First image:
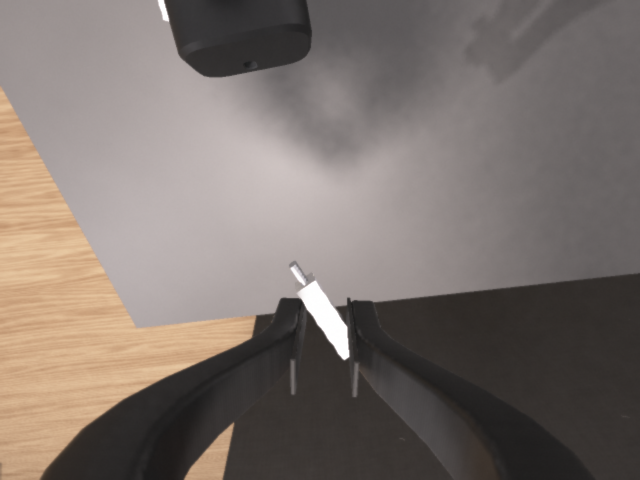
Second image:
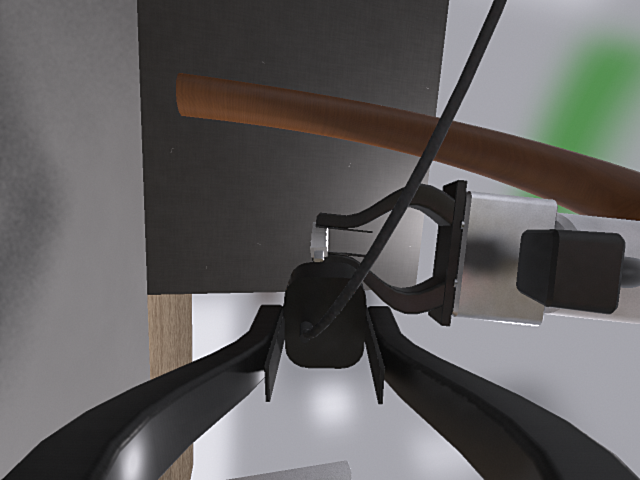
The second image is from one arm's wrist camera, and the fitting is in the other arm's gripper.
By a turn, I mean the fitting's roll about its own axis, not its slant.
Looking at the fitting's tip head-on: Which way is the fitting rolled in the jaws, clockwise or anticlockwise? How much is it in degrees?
Anticlockwise, 11.0 degrees

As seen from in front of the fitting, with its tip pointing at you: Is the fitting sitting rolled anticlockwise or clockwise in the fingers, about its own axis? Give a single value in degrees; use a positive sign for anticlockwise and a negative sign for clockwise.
11.0

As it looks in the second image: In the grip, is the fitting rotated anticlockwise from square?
Yes

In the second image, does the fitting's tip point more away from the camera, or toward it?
Toward
